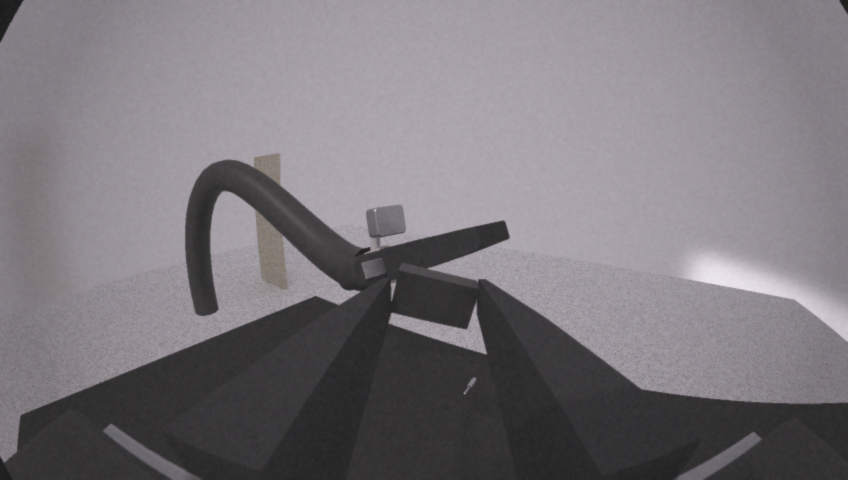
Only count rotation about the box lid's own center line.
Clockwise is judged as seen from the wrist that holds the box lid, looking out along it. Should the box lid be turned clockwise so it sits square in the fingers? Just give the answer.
No

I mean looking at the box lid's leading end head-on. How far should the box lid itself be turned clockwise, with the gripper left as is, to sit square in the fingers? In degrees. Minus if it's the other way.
13

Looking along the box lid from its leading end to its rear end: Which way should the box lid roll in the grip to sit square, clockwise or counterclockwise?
Clockwise

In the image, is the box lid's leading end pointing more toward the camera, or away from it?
Away

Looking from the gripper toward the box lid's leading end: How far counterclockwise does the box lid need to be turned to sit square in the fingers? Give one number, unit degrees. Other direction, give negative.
13
